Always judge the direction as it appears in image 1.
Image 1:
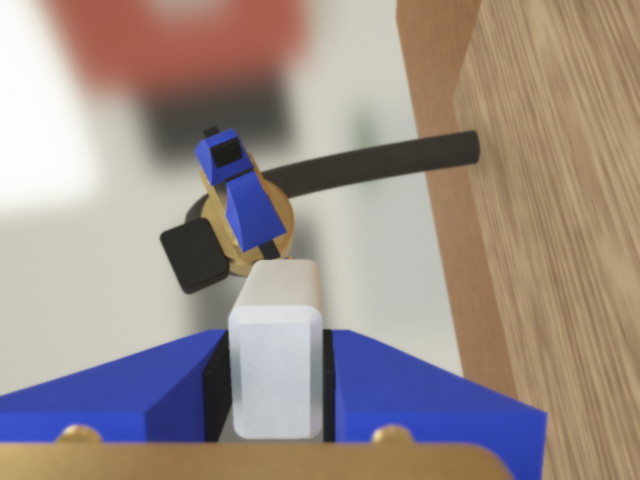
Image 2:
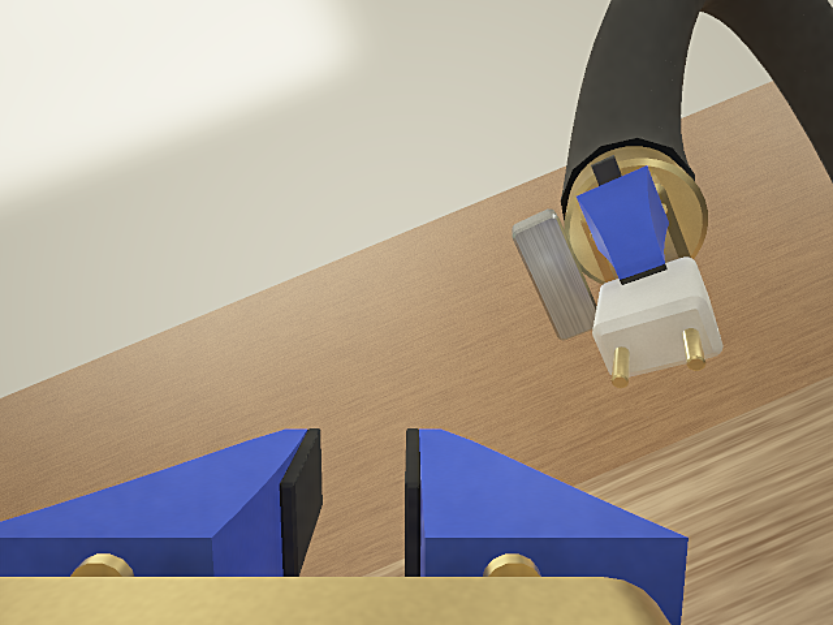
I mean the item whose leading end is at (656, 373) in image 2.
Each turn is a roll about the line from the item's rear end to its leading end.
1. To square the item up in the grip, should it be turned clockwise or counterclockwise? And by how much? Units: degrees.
0 degrees
